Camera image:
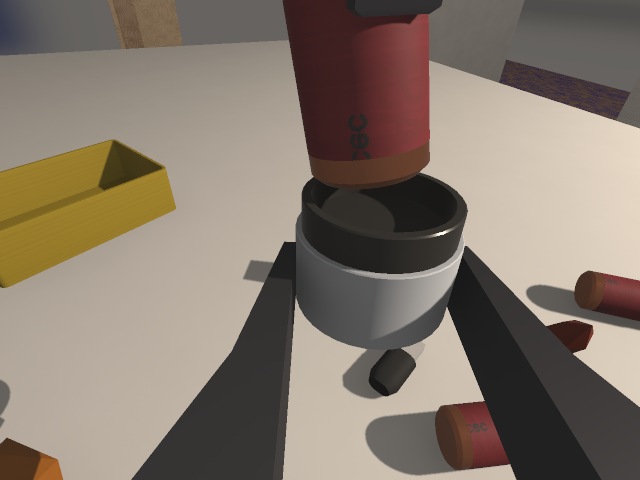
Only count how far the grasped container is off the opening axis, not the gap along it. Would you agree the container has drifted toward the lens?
No
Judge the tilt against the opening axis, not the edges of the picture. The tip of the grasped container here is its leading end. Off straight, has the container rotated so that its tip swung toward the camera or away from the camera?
Toward the camera
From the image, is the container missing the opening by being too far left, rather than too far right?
Yes
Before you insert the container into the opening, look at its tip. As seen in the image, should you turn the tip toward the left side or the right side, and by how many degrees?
The left side, 11.2 degrees
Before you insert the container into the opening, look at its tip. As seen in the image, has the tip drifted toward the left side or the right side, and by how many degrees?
The right side, 11.2 degrees
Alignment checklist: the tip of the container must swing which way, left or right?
left
